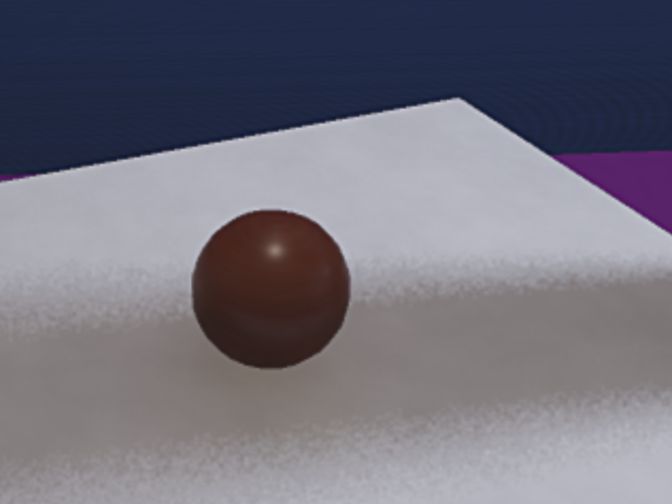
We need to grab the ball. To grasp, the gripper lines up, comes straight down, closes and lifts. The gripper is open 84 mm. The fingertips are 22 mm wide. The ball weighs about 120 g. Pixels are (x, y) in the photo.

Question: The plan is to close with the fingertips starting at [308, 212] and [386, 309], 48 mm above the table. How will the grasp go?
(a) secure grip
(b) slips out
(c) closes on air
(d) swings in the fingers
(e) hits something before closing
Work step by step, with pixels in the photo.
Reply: Way in: clear.
The fingers overlap it by 15 mm from their tips.
They meet a corner or a slope.
That's too steep for friction to hold.
Answer: b
